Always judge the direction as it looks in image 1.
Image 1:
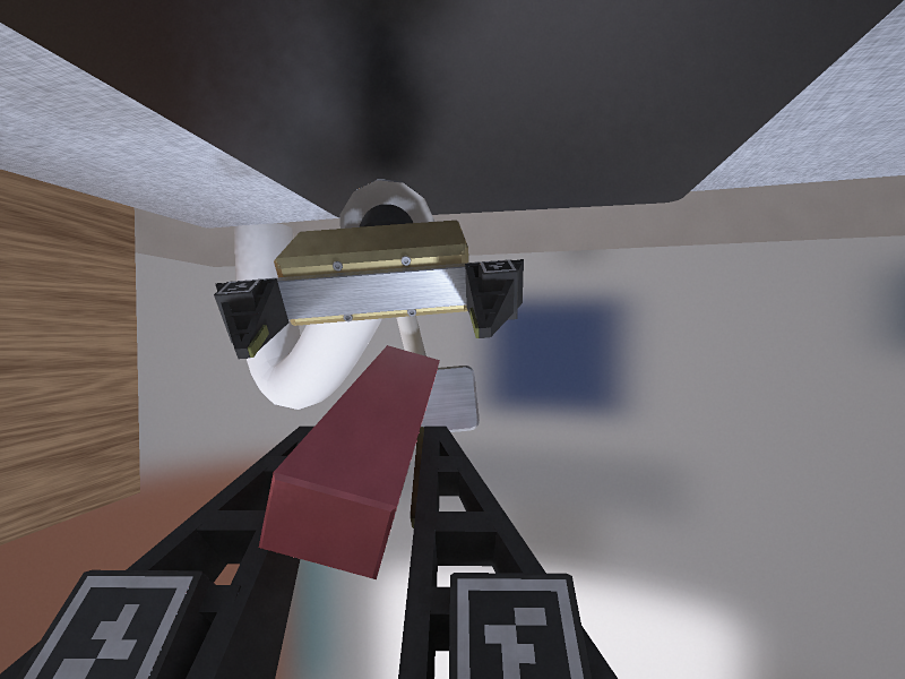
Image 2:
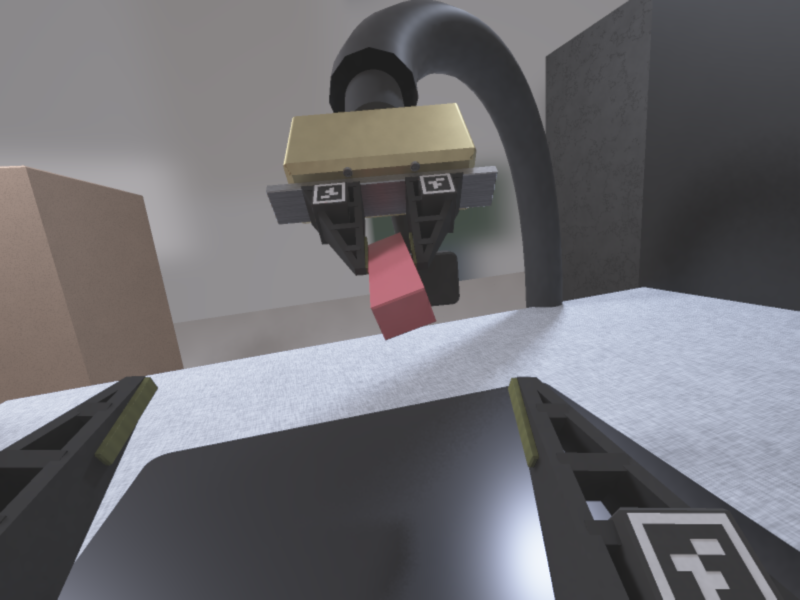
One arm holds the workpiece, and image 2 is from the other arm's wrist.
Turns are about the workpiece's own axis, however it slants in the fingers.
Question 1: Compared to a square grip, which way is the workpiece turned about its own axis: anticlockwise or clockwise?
clockwise

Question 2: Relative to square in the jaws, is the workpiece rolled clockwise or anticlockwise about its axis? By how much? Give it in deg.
15.9° clockwise
